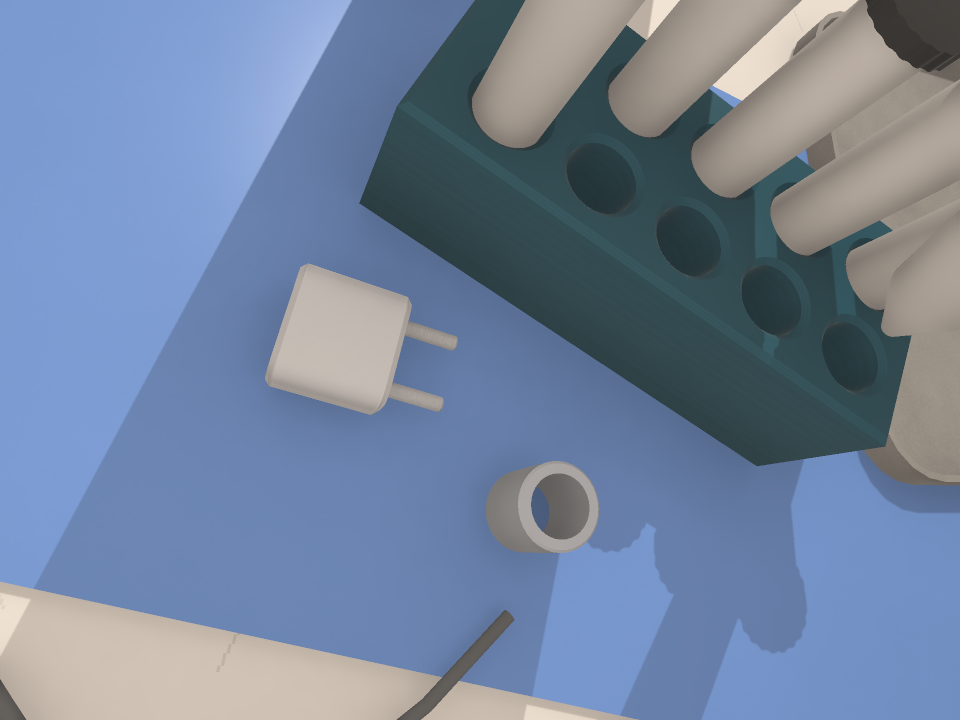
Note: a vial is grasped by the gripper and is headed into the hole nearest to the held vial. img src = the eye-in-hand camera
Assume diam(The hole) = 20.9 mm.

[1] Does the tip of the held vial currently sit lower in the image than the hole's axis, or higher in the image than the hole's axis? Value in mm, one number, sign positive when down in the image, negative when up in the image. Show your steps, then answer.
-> Tip at (890, 328), hole at (855, 354)
Gap along the axis ≈ 12.0 mm
Pushed straight in, it lands at (853, 340)
Its miss has a component of 14.0 px up in the image
Scale that way ≈ 3.54 px/mm
Offset = 14.0 / 3.54 = 4.0 mm
Answer: -4.0
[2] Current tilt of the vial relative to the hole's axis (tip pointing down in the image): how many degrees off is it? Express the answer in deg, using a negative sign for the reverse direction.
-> 14
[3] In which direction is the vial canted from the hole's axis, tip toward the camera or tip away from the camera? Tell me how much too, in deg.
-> away, 16°
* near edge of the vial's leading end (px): (882, 331)
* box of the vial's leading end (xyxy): [881, 320, 900, 336]
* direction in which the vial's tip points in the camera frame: [0.00, 0.41, 0.91]
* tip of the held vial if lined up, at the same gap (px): (893, 343)
